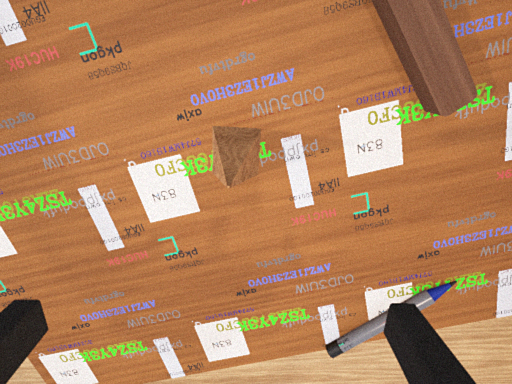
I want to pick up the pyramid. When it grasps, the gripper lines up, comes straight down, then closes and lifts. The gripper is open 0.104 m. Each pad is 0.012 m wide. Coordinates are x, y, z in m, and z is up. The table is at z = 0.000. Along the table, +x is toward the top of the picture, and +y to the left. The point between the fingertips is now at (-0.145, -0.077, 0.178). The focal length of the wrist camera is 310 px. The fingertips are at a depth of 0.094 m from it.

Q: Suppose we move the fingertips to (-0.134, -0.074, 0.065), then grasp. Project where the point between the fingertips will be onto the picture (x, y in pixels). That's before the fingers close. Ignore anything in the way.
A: (230, 169)

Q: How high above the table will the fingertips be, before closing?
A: 0.065 m

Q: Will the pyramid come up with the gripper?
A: Yes.

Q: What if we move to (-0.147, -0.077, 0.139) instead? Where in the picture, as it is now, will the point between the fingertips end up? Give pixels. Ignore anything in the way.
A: (227, 252)

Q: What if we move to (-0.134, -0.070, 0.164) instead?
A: (196, 260)

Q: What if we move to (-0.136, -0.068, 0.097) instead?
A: (214, 190)

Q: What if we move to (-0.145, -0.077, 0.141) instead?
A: (226, 250)

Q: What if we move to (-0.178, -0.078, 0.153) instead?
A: (228, 333)

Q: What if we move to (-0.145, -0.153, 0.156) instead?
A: (427, 271)

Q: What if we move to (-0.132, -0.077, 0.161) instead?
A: (220, 251)
